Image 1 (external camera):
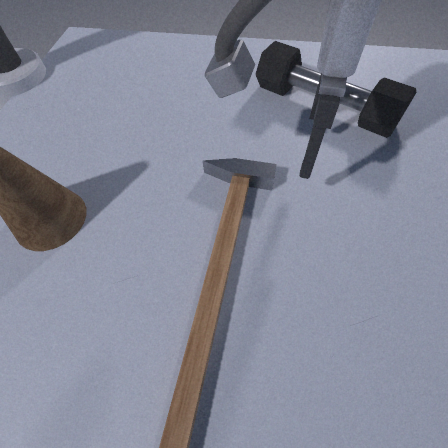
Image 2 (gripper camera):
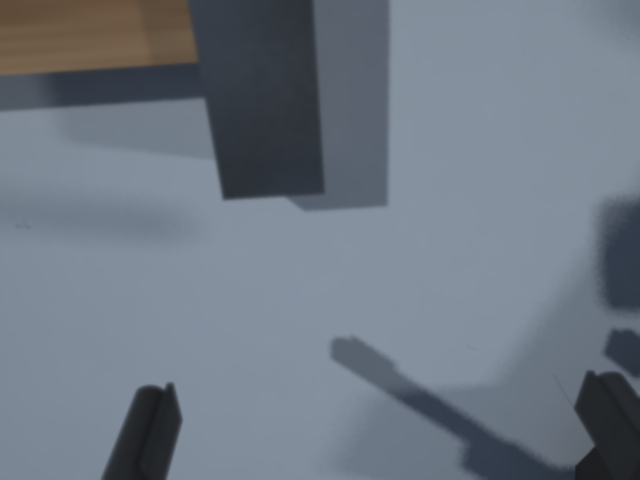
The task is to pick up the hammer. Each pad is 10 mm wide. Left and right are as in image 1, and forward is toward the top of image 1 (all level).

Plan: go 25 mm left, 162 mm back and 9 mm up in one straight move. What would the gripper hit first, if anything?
Nothing
